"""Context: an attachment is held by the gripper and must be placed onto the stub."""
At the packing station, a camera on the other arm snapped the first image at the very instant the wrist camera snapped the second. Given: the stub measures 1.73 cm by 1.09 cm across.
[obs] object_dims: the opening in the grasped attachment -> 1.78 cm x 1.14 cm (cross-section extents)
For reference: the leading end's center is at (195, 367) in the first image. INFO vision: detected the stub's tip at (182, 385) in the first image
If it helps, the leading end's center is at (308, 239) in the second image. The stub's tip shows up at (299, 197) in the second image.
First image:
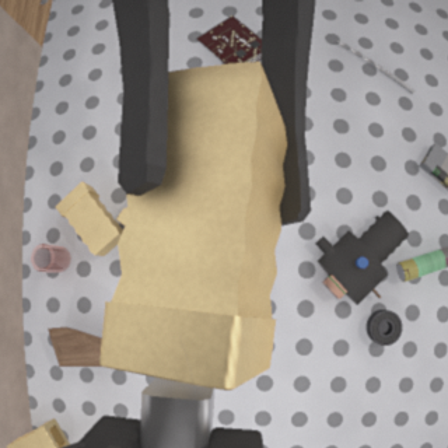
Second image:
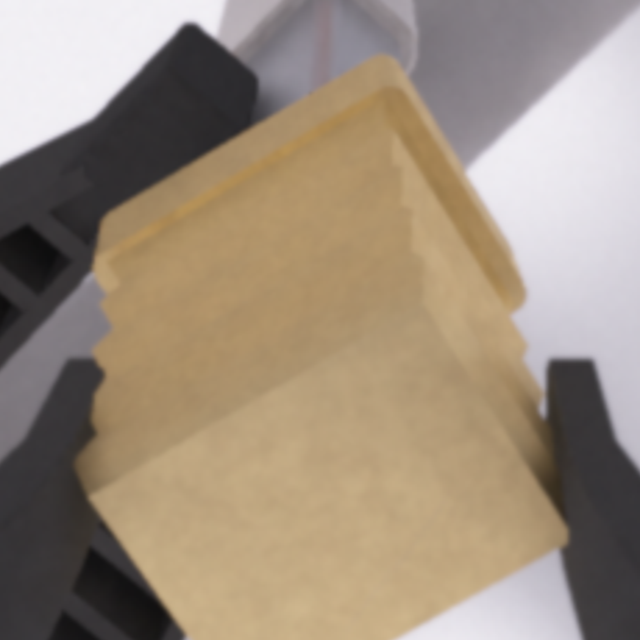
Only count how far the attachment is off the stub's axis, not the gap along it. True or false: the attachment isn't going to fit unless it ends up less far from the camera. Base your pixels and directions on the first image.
False
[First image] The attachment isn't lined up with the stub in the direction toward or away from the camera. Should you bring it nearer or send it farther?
Farther
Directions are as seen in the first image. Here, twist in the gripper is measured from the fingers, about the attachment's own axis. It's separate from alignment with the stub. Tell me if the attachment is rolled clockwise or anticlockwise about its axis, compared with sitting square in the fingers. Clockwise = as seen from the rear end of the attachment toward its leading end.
anticlockwise
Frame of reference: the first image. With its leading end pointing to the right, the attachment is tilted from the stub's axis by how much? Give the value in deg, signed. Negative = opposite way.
-2.6
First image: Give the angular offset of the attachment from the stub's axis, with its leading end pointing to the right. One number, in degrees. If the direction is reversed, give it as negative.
-2.6
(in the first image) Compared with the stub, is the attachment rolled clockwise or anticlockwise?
clockwise
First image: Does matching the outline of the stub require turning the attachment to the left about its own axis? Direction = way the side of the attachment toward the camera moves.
no
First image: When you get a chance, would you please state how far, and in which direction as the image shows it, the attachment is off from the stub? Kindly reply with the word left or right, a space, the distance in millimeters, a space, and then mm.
right 2.0 mm
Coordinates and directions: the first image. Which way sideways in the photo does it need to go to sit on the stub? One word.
left
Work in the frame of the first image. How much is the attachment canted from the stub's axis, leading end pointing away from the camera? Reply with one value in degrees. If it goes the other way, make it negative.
-1.4
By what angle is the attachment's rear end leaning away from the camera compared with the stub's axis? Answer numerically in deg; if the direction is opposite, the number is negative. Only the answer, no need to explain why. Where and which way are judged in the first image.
1.4
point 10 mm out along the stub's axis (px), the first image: (185, 327)
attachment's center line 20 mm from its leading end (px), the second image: (317, 335)
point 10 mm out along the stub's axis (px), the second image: (296, 238)
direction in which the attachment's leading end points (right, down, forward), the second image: [-0.08, -0.27, 0.96]
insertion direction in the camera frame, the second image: [-0.03, -0.26, 0.96]
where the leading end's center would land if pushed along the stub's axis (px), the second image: (309, 225)
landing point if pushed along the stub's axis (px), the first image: (193, 388)
